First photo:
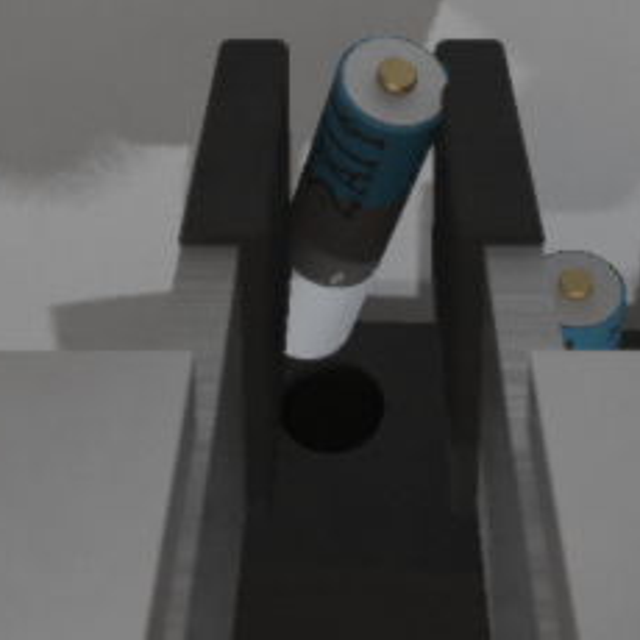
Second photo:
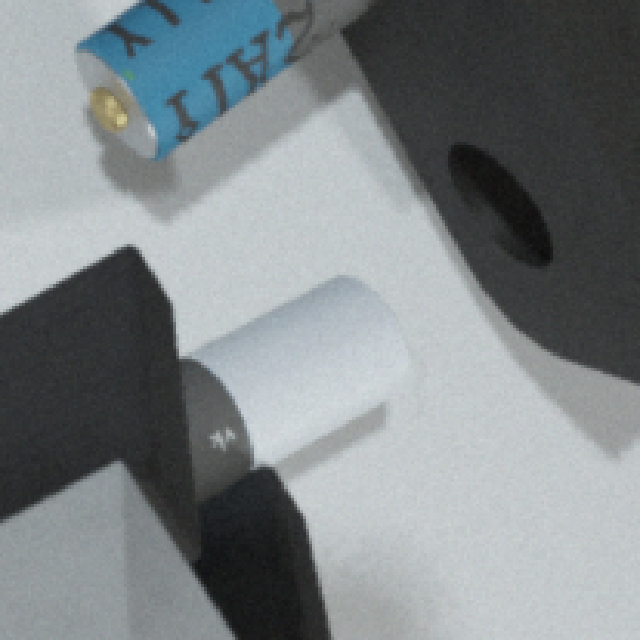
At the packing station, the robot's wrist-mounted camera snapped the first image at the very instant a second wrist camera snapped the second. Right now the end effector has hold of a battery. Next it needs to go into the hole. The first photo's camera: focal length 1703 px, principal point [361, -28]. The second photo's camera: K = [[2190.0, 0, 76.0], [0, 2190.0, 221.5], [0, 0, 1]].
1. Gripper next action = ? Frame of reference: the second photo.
Swing the battery's rear end 8 degrees down in the image and 12 degrees away from the camera, pivoting on its tip. Shift the battery 1.7 mm up in the image and 3.1 mm towards the camera. Then push it straight in.
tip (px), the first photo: [303, 315]
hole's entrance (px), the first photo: [331, 406]
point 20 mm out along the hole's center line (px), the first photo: [328, 298]
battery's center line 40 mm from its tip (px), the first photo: [385, 106]
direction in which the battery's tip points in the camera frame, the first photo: [-0.21, 0.62, 0.75]
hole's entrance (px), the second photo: [500, 206]
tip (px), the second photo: [370, 333]
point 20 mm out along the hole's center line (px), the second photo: [307, 353]
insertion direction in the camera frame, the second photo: [0.79, -0.57, 0.23]
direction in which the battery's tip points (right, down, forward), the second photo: [0.83, -0.40, 0.40]
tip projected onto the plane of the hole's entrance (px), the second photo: [502, 231]
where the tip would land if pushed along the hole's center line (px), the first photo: [306, 389]
